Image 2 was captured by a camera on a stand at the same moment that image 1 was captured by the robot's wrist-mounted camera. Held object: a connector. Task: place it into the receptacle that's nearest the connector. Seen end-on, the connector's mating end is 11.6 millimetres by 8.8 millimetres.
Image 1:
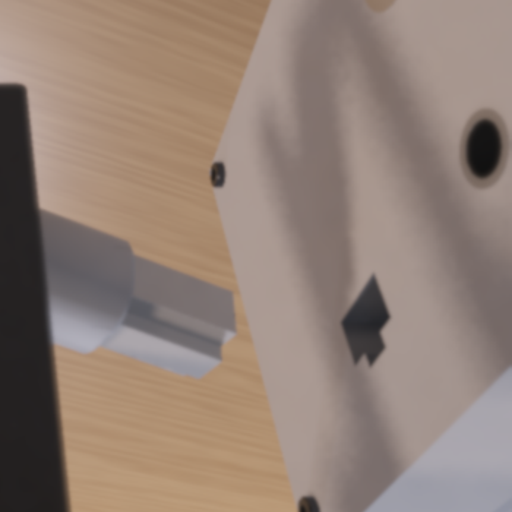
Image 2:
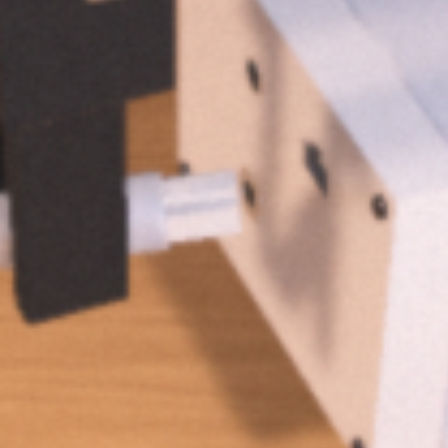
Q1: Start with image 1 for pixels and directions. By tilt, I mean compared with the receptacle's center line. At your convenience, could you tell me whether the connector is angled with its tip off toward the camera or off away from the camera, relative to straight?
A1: Away

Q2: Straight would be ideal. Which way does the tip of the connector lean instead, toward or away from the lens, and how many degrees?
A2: Away from the lens, 13°

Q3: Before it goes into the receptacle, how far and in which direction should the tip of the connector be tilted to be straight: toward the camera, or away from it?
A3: 13° toward the camera

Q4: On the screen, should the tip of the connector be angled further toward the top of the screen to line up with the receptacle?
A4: Yes

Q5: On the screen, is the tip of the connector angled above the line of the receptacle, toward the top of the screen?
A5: No

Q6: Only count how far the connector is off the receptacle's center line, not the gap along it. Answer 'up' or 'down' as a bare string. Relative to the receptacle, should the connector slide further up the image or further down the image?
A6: up

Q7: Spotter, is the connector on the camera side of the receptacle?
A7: No
